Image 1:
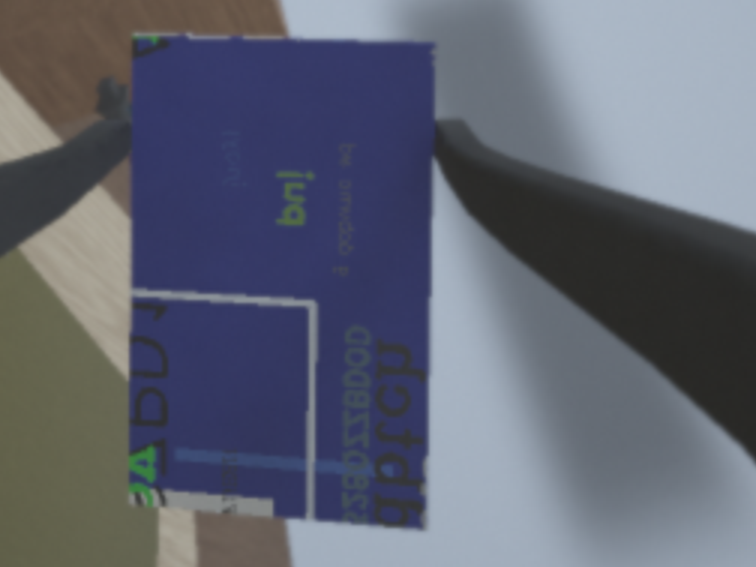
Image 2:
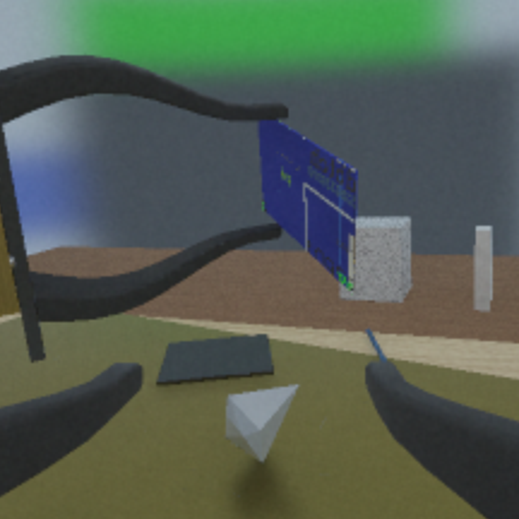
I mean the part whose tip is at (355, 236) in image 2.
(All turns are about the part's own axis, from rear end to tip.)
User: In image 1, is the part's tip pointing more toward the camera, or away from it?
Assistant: away
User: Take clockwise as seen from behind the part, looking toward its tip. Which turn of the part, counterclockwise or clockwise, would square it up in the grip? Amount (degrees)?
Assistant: counterclockwise, 6.0 degrees
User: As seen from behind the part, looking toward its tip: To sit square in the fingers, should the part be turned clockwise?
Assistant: no
